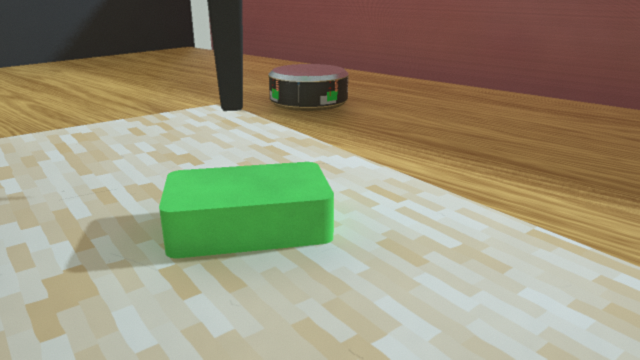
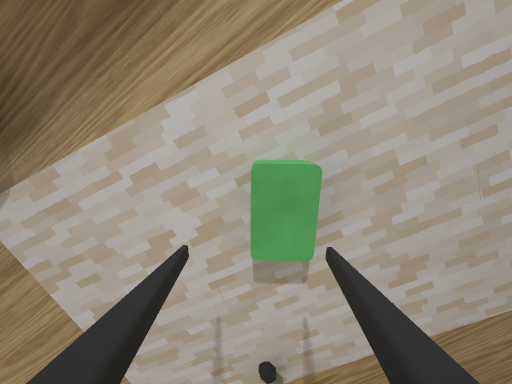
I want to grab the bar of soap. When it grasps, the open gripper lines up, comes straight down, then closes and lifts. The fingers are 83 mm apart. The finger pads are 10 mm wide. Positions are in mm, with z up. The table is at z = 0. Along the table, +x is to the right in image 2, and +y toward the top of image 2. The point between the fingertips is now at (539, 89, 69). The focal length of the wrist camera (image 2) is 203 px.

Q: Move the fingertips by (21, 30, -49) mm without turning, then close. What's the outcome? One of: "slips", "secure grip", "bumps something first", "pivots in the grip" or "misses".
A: secure grip

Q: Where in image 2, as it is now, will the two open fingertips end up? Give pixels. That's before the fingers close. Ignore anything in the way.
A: (232, 183) and (336, 184)

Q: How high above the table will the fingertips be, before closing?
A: 20 mm

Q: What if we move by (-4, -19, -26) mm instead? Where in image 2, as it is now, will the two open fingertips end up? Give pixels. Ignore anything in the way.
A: (196, 253) and (307, 255)

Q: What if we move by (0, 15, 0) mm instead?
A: (186, 227) and (328, 229)

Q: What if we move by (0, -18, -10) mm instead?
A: (195, 266) and (318, 268)

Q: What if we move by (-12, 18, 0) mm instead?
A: (165, 222) and (308, 224)

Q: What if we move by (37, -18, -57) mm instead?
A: (252, 233) and (345, 234)

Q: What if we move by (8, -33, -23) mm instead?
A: (212, 271) and (322, 273)

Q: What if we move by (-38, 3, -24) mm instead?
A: (147, 227) and (262, 229)

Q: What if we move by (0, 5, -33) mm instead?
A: (202, 221) and (312, 222)
